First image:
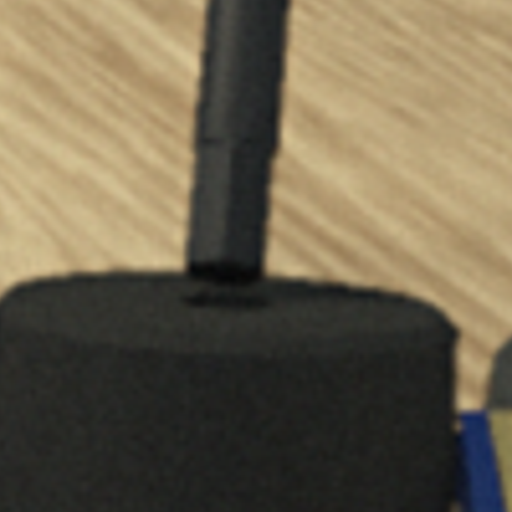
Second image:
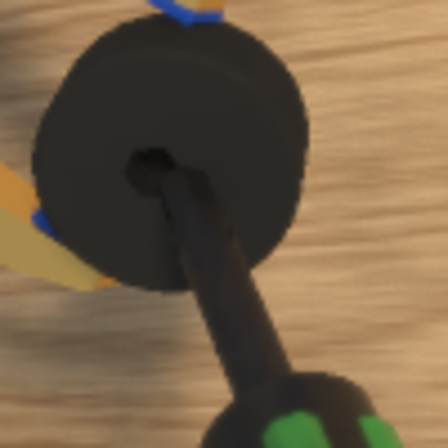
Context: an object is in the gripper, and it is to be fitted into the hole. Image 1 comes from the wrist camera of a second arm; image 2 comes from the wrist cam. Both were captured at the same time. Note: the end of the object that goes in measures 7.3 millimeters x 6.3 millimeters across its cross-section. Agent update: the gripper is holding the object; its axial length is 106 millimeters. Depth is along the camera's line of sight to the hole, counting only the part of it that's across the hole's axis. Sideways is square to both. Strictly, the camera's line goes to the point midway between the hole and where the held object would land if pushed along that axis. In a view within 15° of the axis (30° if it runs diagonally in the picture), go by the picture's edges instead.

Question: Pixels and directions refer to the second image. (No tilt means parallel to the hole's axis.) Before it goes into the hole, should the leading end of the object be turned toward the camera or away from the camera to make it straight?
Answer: away
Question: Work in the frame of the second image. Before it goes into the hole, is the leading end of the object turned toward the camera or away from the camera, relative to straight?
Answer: toward
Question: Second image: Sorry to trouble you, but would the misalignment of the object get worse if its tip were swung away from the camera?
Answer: No
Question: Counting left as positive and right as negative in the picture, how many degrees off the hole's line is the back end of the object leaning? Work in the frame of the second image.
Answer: -22°
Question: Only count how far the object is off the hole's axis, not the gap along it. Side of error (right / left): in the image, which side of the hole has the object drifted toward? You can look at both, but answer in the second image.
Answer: Right
